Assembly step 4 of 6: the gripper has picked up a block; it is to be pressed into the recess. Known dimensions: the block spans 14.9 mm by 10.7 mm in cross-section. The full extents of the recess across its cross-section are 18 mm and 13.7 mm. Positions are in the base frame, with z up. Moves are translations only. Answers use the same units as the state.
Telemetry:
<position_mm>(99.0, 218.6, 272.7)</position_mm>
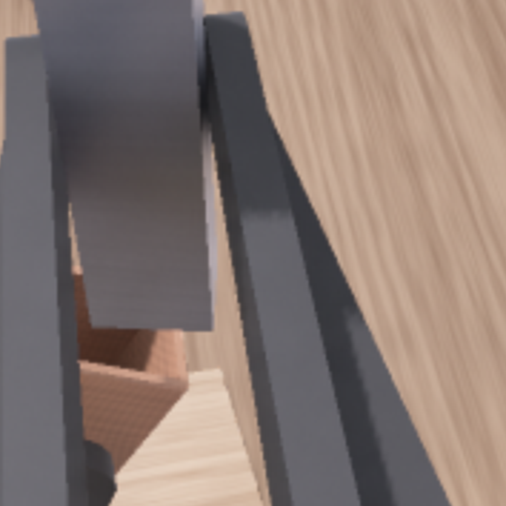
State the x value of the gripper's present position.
99.0
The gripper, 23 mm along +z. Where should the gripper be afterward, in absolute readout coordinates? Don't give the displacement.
(99.0, 218.6, 295.7)
